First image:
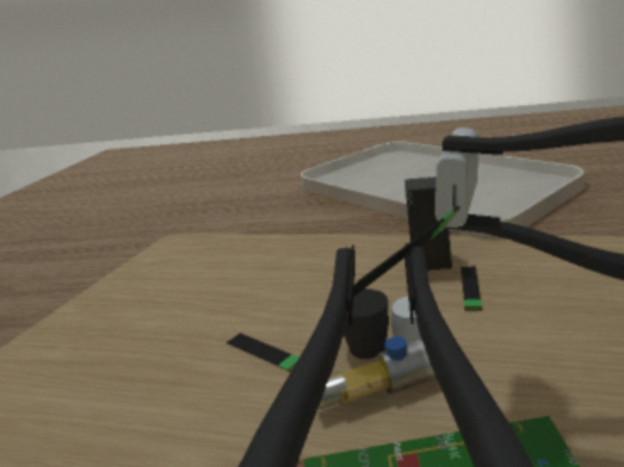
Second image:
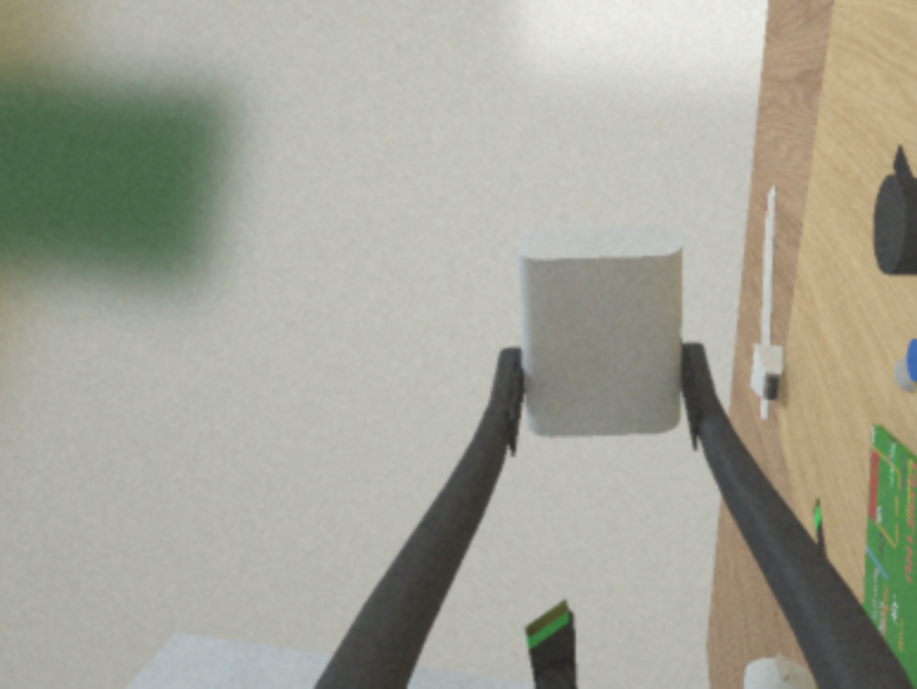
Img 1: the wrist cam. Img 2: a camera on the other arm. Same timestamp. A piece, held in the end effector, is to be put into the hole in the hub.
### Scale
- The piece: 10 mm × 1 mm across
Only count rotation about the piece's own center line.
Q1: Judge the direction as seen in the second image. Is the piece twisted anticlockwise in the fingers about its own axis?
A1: Yes

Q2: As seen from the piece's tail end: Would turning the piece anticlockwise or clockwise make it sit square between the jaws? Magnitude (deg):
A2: Anticlockwise, 32 degrees
